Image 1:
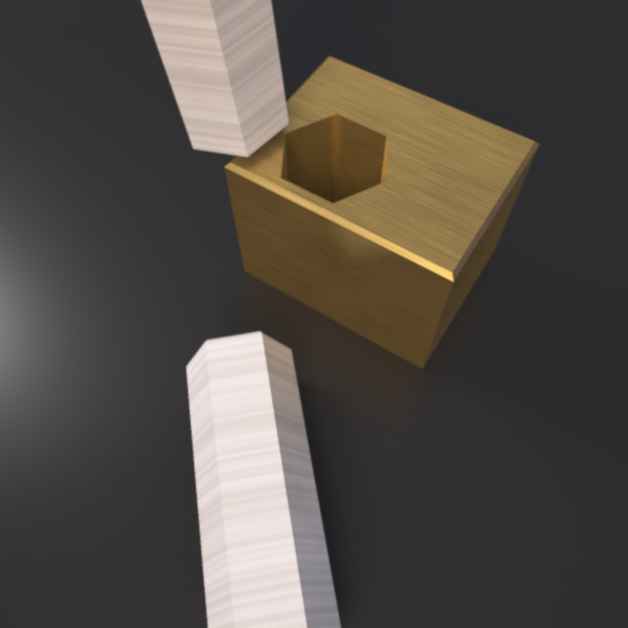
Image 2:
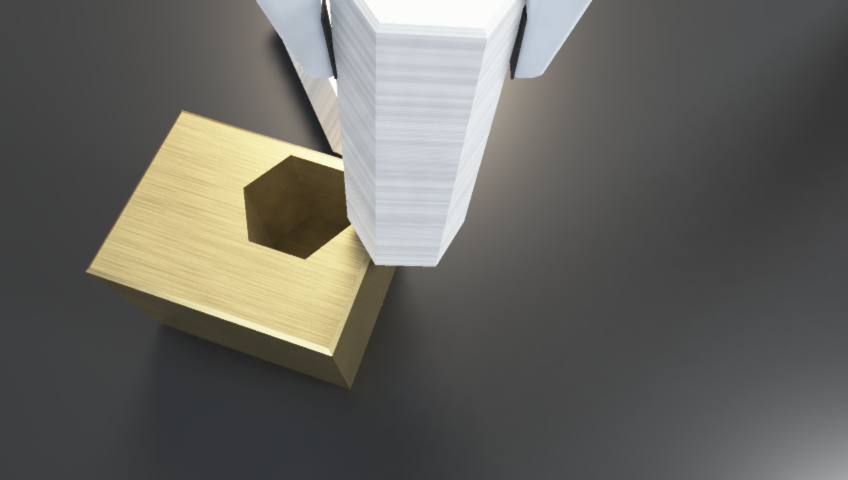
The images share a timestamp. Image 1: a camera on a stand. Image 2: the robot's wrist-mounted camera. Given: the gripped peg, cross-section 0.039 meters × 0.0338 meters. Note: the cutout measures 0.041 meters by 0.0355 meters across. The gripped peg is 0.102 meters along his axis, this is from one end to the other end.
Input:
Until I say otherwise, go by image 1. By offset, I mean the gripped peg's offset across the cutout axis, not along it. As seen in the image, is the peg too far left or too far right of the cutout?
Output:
Too far left
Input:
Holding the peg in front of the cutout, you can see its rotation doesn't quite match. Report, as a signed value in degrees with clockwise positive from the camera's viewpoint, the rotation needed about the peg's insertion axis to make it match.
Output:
+18 degrees
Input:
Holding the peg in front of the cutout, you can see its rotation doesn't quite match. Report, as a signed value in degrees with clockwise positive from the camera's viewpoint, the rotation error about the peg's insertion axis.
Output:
-18 degrees
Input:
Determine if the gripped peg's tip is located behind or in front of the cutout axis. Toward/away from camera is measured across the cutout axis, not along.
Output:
Behind
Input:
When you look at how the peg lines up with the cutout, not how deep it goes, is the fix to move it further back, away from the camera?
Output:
No
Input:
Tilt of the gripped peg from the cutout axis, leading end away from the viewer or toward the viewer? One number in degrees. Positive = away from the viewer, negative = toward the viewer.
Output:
2
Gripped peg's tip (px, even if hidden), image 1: [235, 118]
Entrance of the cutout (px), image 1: [334, 156]
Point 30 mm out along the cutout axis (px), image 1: [336, 84]
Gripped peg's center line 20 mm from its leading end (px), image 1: [224, 72]
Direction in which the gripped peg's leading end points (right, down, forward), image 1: [0.07, 0.45, 0.89]
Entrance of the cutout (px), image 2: [297, 205]
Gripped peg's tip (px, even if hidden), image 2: [406, 221]
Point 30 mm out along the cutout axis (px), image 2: [280, 160]
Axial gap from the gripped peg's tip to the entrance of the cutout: 2.4 mm
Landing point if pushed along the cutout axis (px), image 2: [406, 224]
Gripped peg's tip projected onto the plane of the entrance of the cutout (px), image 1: [236, 124]
